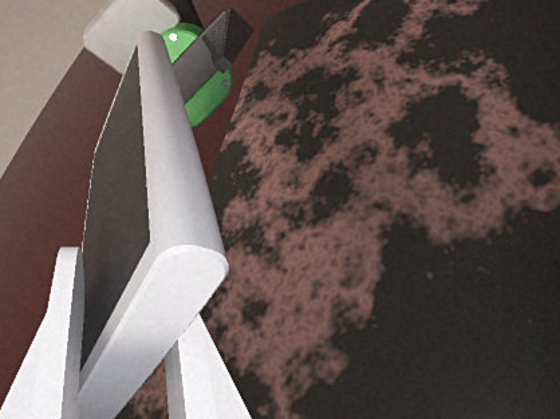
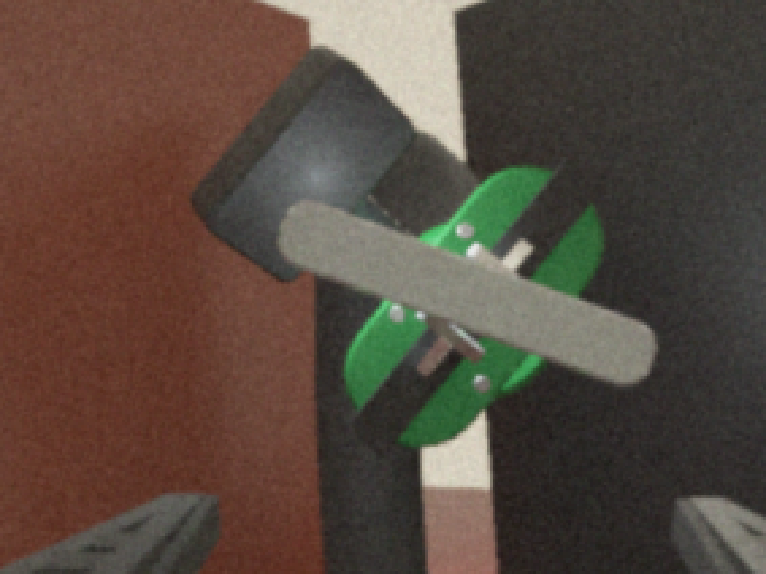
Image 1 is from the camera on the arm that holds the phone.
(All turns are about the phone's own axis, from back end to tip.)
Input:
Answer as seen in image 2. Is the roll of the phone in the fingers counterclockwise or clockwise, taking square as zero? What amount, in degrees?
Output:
Counterclockwise, 19.3°
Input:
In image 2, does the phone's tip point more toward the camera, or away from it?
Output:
Toward
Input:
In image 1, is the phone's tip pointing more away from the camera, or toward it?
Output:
Away
